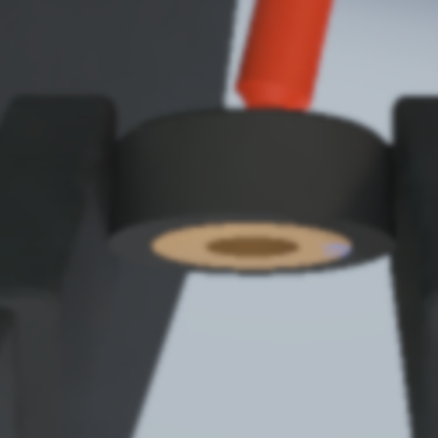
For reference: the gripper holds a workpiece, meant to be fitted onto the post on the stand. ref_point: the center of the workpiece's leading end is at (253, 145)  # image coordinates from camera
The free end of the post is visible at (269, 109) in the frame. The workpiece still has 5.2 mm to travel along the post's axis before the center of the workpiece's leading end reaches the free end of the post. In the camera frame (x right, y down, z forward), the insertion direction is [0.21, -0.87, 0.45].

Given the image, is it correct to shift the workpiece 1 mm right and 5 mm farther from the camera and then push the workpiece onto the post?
No. Tilt the workpiece's tail end 12° left, pivoting on its leading end. Then make that move, and slide it straight on.
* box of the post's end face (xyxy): [244, 100, 294, 118]
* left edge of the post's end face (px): (244, 104)
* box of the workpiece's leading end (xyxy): [113, 103, 392, 180]
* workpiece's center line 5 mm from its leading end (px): (252, 198)
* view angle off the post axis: 73°
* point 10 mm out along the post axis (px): (247, 209)
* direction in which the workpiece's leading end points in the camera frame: [0.00, -0.89, 0.46]
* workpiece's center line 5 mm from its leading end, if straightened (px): (241, 197)
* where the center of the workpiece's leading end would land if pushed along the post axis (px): (265, 93)
